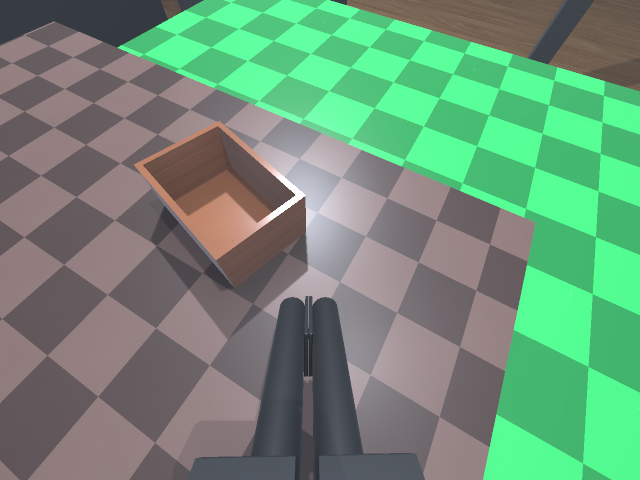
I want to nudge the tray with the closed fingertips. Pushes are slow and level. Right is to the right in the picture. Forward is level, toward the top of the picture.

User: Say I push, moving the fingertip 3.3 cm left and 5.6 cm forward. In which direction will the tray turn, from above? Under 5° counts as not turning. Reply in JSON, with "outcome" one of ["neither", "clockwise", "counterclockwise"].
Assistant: {"outcome": "neither"}

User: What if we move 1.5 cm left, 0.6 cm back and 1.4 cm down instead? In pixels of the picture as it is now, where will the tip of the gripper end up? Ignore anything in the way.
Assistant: (280, 331)

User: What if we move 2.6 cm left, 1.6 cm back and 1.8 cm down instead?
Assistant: (258, 352)
